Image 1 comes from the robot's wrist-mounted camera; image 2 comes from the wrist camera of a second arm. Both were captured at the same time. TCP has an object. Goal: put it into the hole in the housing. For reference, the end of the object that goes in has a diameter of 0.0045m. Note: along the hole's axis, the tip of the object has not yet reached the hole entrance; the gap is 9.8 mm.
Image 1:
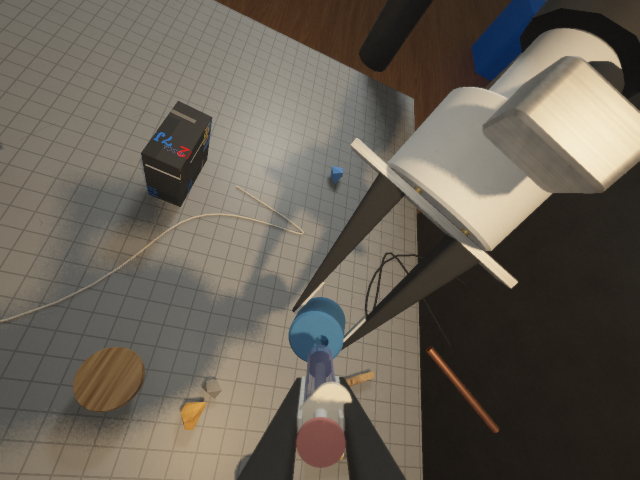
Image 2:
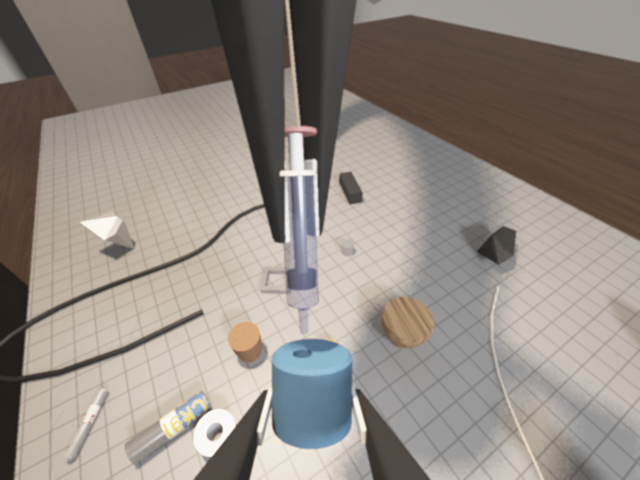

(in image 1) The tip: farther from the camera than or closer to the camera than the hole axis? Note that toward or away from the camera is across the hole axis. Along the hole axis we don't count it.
Closer

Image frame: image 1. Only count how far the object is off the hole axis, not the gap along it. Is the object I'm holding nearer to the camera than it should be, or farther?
It's nearer than it should be.
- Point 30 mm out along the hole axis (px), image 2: (302, 283)
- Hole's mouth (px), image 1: (321, 341)
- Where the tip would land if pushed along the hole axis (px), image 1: (322, 339)
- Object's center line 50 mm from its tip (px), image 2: (298, 212)

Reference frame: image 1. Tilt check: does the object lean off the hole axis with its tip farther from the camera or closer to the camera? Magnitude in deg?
Farther, 5.9°

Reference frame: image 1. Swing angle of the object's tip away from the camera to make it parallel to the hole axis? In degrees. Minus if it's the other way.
-5.9
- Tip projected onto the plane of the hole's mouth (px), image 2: (304, 354)

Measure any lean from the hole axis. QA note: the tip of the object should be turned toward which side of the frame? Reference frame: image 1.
Right

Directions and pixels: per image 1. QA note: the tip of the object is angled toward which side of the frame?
Left
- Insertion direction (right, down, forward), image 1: [0.12, -0.11, 0.99]
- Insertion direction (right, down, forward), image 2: [0.00, 1.00, 0.05]
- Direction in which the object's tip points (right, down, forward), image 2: [0.03, 0.98, 0.19]
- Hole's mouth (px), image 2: (302, 353)
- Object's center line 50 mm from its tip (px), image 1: (320, 392)
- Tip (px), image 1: (320, 346)
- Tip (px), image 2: (304, 331)
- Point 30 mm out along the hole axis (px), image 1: (315, 367)

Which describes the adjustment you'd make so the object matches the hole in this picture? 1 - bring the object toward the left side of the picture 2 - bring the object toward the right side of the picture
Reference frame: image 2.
1

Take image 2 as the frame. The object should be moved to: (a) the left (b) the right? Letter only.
a
